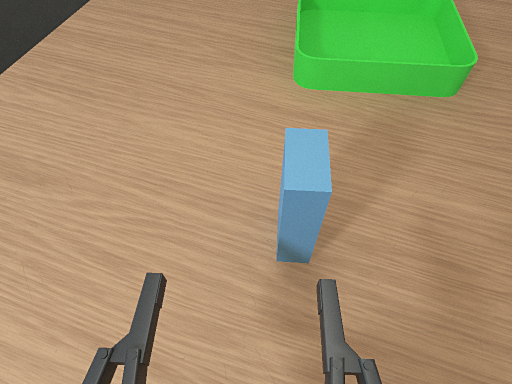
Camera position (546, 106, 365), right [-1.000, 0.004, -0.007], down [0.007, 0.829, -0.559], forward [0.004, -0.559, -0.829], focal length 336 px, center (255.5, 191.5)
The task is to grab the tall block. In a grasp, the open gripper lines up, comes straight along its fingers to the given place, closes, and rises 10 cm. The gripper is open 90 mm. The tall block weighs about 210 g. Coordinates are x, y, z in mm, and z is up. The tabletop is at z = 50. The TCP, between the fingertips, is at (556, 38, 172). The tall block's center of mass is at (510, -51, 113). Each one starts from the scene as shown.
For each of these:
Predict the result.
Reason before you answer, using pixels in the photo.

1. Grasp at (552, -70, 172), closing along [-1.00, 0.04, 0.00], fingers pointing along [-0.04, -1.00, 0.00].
Open fingertips: (191, 140) and (308, 143)
Their height above the table: 122 mm
Way in: a finger hits the tall block at (324, 198).
Answer: A finger hits the tall block on the way in.

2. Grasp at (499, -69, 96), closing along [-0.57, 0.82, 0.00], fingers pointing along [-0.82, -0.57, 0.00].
Open fingertips: (278, 167) and (340, 232)
Their height above the table: 46 mm
Way in: clear.
The fingers overlap it by 50 mm from their tips.
Width at the pads: 64 mm
Once gripped, the pads press on it head-on.
Weight: about 210 g
Center of mass: (298, 203)
The pads can hold that.
Answer: It's held firmly, and lifts cleanly.
